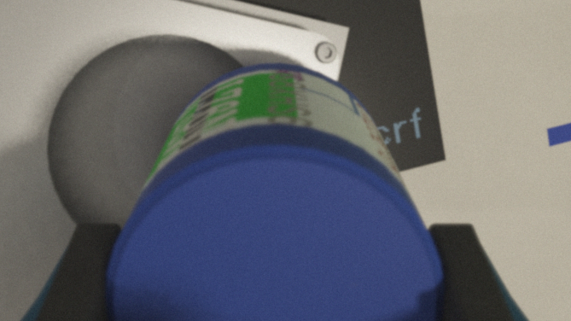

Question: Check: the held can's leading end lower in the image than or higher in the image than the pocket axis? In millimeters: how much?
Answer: Lower, 5.1 mm

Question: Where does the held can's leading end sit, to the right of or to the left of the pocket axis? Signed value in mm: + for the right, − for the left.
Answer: 31.3

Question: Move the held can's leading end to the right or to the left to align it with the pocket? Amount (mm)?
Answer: Left, 31.3 mm

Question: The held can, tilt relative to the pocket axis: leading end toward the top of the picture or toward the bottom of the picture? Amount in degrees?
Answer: Up, 11 degrees

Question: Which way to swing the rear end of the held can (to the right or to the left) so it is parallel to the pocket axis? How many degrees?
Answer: Right, 13 degrees
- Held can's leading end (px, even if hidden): (274, 168)
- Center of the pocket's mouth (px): (167, 149)
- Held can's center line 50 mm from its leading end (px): (274, 243)
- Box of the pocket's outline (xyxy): [47, 34, 278, 261]
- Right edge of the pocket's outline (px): (278, 146)

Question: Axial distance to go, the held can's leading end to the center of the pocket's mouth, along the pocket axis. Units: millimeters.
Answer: Unclear from nearly end-on: about 4 to 26 mm. A side view would help.
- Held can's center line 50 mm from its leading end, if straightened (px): (325, 204)
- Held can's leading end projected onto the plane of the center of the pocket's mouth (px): (266, 162)
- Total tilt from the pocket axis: 17 degrees
